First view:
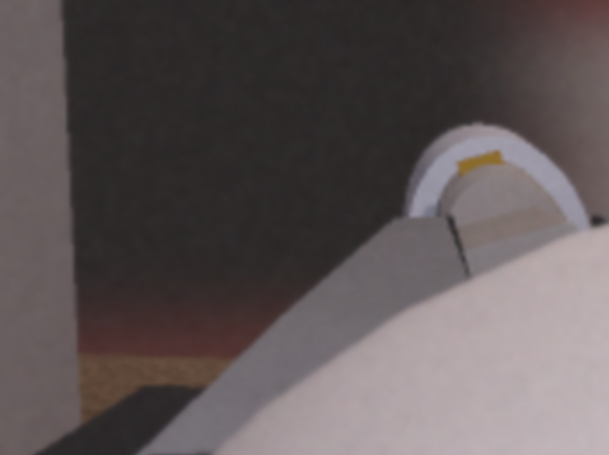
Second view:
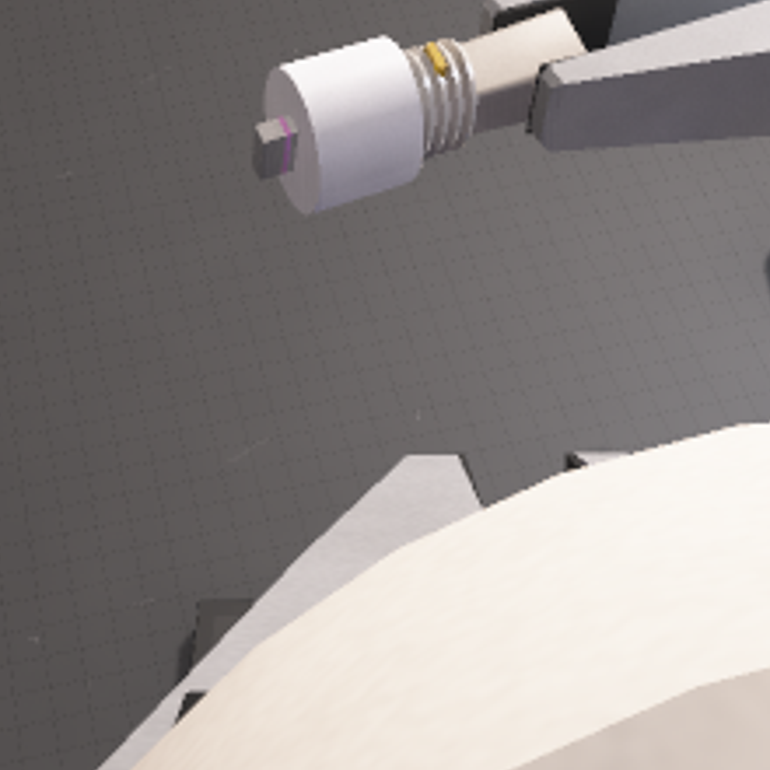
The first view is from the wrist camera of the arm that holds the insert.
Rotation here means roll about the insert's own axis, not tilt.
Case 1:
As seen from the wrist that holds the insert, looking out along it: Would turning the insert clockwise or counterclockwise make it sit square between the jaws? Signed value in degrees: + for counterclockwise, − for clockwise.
-15
